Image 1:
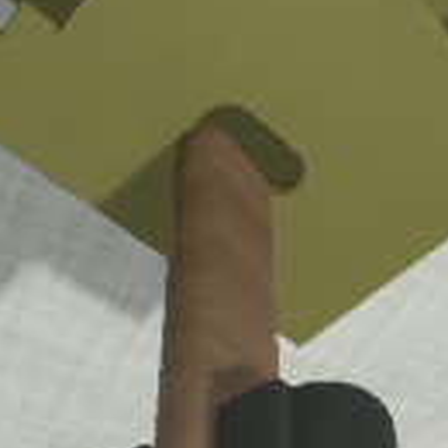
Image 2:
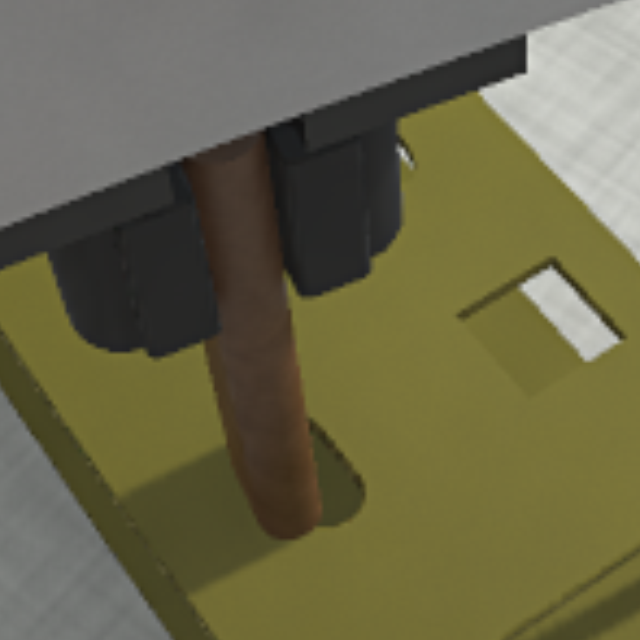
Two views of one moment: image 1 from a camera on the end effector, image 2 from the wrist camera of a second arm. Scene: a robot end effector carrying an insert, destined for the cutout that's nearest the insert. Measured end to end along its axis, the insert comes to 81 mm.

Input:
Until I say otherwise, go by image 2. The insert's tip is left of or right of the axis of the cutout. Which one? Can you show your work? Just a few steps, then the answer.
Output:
Leading end at [275, 483], cutout at [308, 470]
Gap along the axis ≈ 0.1 mm
Pushed straight in, it lands at [275, 483]
Its miss has a component of 35.0 px left
Scale that way ≈ 7.29 px/mm
Offset = 35.0 / 7.29 = 4.8 mm
Final answer: Left
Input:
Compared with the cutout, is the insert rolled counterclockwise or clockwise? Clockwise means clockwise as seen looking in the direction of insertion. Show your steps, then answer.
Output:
Across its leading end, its midline runs from [245, 495] to [305, 471]
Matched to the cutout, that would run from [248, 500] to [302, 466]
So it's rolled about 11° clockwise
Final answer: Clockwise
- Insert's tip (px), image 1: [223, 173]
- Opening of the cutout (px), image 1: [249, 155]
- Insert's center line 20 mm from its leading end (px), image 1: [223, 256]
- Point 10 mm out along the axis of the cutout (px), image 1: [250, 194]
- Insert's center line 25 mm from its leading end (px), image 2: [256, 388]
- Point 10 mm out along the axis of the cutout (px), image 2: [302, 433]
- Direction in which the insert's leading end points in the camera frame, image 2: [-0.01, 0.52, 0.86]
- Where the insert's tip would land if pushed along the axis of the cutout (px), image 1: [223, 172]
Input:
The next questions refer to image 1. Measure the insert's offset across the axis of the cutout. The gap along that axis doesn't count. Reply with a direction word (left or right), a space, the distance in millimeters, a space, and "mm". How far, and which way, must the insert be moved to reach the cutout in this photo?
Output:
right 4.0 mm
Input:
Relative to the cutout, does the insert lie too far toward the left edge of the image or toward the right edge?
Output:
It lies too far toward the left edge.
